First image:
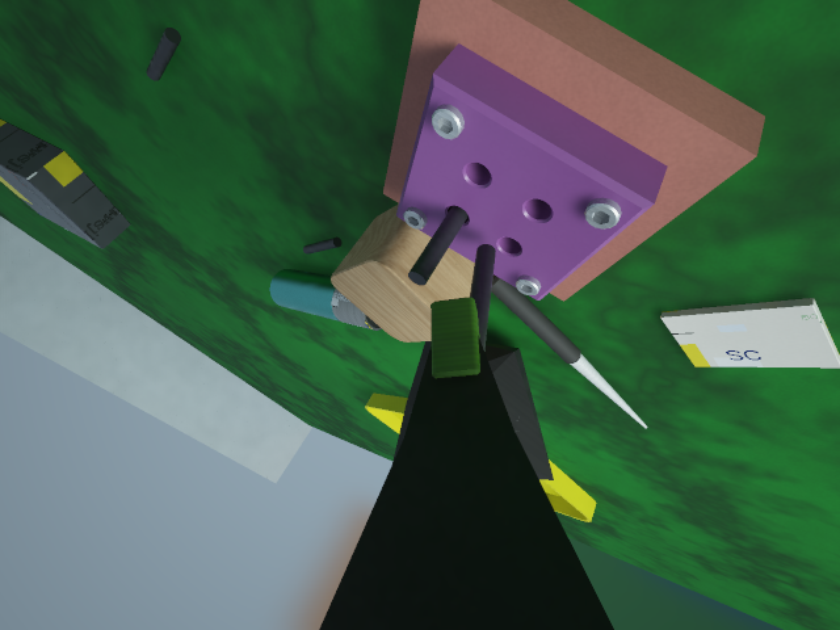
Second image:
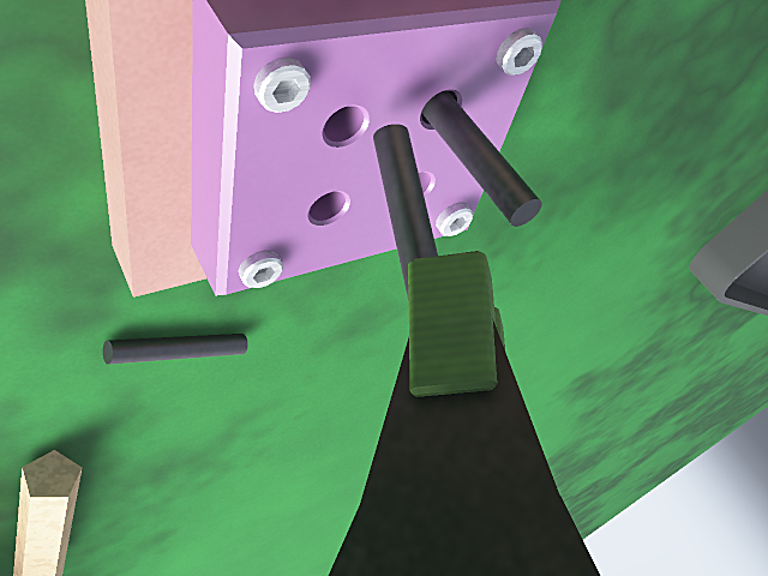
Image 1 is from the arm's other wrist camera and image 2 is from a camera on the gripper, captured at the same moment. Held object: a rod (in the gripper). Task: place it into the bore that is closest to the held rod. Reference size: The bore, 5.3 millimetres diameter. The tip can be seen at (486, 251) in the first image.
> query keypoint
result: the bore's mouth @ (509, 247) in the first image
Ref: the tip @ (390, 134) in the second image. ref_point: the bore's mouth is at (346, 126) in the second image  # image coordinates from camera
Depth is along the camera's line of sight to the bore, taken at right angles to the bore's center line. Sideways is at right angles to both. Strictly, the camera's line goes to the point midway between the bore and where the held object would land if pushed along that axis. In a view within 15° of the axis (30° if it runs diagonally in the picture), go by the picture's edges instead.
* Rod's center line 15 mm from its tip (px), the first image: (479, 300)
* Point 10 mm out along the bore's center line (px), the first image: (491, 280)
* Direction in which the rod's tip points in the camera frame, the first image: [0.19, -0.75, 0.63]
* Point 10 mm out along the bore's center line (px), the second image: (385, 182)
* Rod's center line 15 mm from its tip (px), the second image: (416, 249)
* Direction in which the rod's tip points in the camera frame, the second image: [-0.19, -0.91, 0.37]
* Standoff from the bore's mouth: 3.6 mm
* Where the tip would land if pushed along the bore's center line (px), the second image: (376, 115)
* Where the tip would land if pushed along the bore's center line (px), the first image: (492, 240)
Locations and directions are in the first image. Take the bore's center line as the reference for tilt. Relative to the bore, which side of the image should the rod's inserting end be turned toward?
Right
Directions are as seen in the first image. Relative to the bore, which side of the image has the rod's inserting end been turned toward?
Left
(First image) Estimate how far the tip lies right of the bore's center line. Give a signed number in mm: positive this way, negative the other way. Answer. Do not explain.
-4.0
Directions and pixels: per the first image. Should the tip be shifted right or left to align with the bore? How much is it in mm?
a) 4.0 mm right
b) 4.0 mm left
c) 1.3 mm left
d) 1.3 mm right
a
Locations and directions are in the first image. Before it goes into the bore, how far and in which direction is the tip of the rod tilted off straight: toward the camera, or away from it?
15° away from the camera
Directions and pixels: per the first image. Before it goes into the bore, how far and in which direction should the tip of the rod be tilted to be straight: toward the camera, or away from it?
15° toward the camera
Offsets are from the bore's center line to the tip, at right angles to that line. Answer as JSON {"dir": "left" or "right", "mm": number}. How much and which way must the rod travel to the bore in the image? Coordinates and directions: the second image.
{"dir": "left", "mm": 3.7}
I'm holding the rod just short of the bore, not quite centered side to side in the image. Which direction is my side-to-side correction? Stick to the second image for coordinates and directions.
Leftward.
